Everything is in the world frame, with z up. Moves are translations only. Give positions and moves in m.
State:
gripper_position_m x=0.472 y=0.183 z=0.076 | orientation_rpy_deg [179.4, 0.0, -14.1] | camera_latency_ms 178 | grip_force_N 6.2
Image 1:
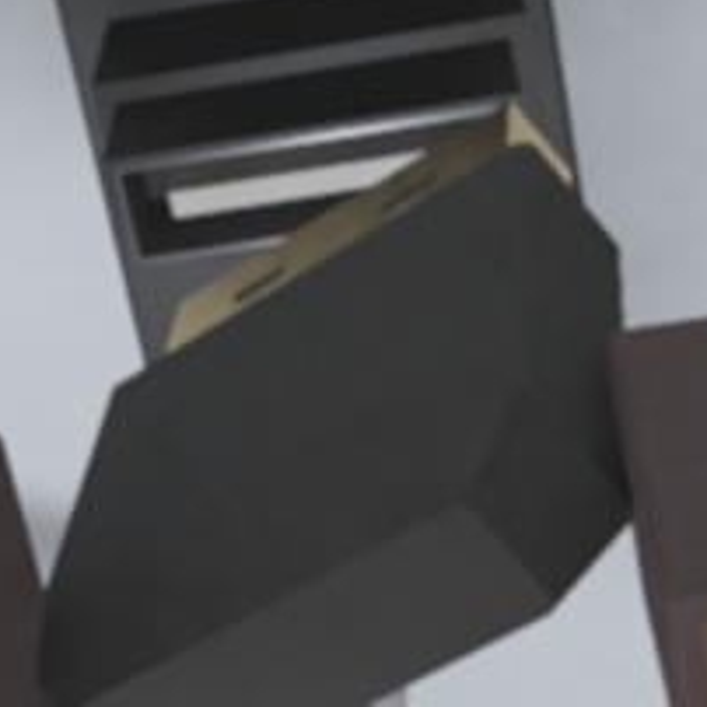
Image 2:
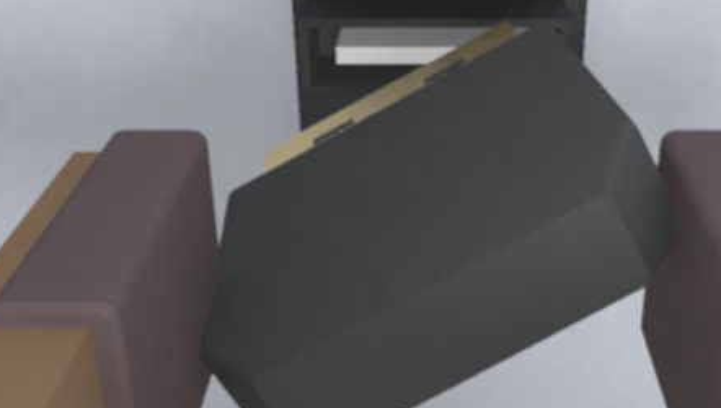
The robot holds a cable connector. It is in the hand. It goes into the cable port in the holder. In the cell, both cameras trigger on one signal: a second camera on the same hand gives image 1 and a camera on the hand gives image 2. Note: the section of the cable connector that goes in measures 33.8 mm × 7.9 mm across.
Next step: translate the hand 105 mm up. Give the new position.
x=0.472 y=0.183 z=0.181
